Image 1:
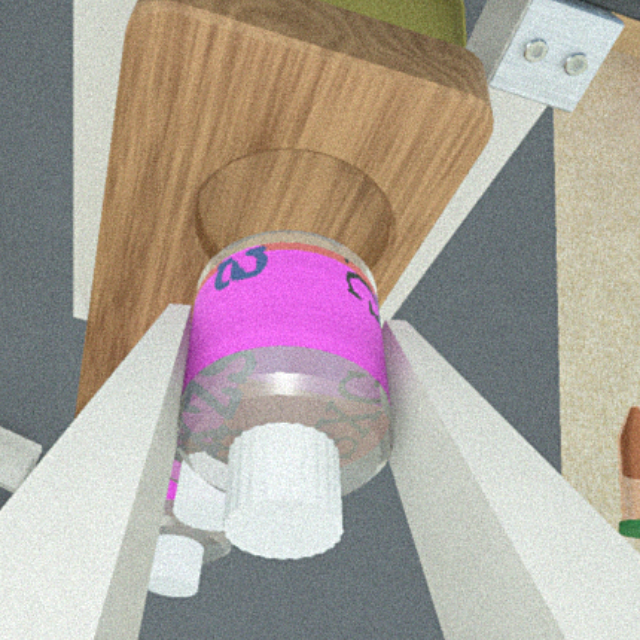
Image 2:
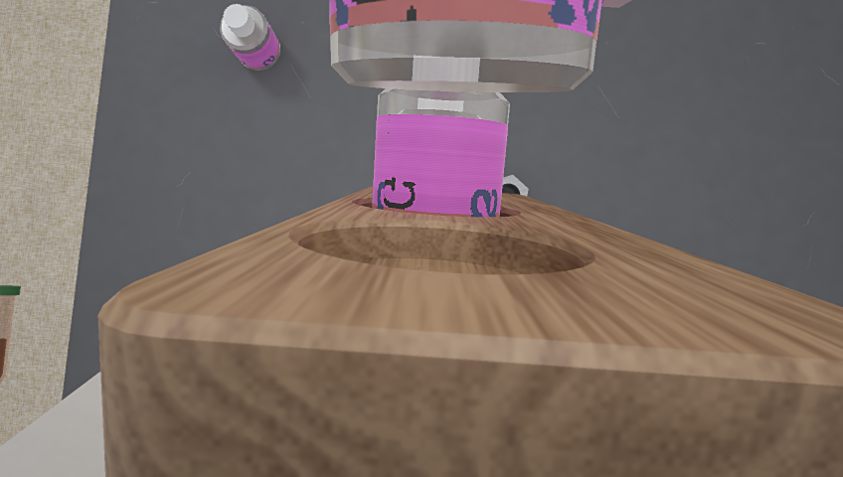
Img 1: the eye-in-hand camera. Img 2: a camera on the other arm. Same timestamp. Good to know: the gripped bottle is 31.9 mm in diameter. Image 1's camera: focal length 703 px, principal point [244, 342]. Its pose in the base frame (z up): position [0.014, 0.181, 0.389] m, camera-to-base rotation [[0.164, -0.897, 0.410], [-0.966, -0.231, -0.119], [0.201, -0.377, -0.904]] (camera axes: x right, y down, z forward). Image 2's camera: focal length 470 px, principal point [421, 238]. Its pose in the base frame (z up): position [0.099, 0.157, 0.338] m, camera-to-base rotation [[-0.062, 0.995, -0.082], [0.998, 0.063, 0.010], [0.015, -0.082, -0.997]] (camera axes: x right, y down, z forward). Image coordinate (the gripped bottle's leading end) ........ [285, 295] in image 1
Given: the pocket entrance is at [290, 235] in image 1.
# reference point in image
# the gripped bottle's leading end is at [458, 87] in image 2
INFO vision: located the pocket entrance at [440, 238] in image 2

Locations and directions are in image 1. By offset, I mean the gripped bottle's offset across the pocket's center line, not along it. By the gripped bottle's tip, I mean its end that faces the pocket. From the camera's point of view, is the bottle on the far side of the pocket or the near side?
The near side
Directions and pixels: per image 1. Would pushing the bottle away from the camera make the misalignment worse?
No
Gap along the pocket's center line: 20 mm
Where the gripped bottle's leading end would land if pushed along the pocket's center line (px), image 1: [293, 219]
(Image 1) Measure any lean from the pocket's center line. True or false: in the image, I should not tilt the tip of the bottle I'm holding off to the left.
True
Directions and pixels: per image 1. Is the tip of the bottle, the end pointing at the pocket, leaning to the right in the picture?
No
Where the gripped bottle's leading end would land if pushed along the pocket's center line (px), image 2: [446, 244]
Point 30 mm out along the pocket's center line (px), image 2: [457, 17]
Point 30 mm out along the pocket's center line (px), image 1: [278, 352]
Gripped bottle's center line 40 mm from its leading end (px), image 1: [283, 486]
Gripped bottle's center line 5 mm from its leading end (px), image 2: [460, 45]
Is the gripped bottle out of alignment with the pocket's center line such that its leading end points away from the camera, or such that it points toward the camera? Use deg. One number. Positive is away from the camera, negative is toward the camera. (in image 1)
6
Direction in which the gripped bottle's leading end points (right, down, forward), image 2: [-0.03, 0.96, 0.27]
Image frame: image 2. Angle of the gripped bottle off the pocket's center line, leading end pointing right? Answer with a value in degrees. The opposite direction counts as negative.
2
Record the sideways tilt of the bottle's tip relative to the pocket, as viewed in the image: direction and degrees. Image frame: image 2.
Right, 2°
